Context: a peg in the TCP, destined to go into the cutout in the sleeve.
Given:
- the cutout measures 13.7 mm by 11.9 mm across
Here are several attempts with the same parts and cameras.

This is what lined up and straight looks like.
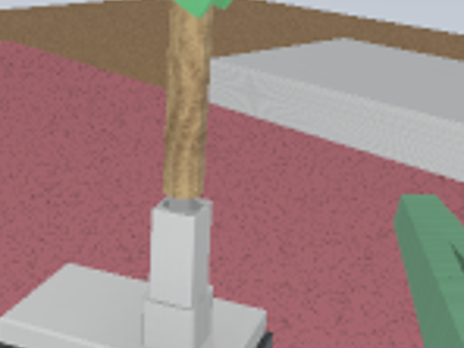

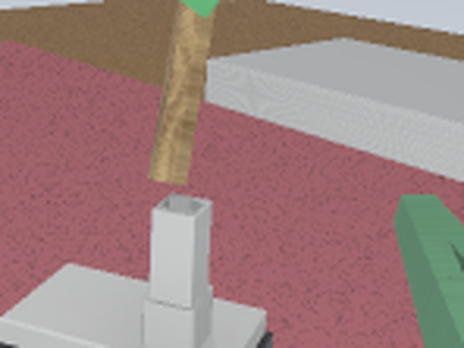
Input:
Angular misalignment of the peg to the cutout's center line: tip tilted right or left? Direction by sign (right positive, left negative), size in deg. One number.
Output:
-7.0
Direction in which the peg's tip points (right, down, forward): [-0.17, 0.98, -0.06]

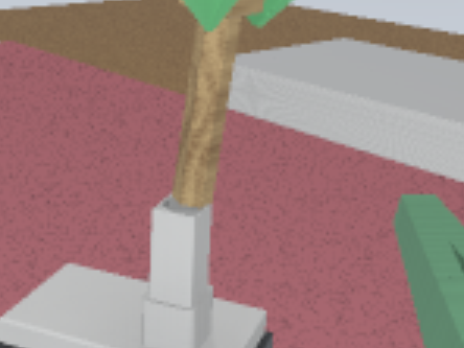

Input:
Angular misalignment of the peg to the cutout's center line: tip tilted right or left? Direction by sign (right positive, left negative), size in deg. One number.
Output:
-5.2
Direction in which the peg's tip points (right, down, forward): [-0.12, 0.95, 0.28]
